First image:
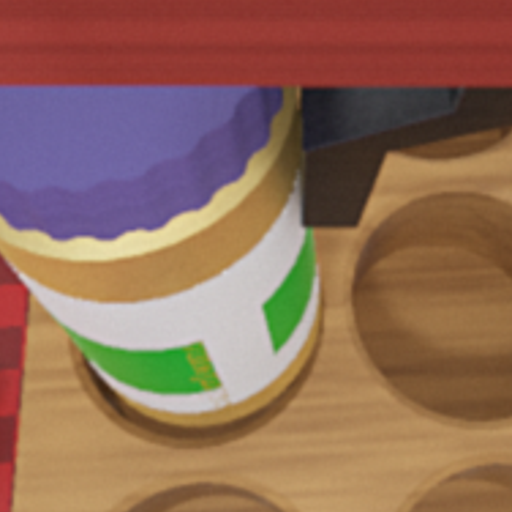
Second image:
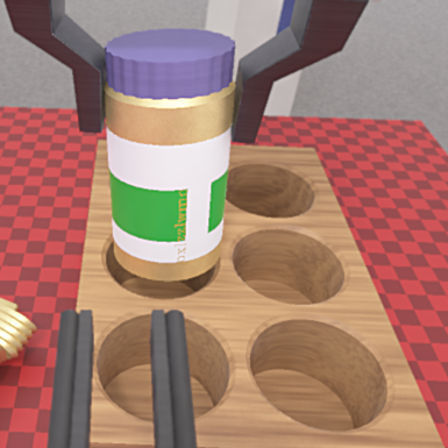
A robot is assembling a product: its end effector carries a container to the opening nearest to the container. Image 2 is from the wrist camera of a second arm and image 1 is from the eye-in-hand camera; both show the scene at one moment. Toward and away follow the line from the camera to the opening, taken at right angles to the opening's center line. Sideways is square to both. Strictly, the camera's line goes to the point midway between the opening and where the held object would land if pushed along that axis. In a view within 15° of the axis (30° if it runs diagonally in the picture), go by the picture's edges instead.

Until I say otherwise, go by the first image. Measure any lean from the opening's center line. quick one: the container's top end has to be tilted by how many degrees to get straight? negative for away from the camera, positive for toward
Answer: +7.7°
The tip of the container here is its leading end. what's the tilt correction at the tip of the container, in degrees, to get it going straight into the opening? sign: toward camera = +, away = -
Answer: -7.7°
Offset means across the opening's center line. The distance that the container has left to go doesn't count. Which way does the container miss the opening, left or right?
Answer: right
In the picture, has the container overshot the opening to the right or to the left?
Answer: It has overshot to the right.
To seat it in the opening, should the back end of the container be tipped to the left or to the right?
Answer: right
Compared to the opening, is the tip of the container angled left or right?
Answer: Right.
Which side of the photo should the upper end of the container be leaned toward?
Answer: The right.
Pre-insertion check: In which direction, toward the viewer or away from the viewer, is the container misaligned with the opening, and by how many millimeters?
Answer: Toward the viewer, 1.6 mm
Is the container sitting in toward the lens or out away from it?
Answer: in
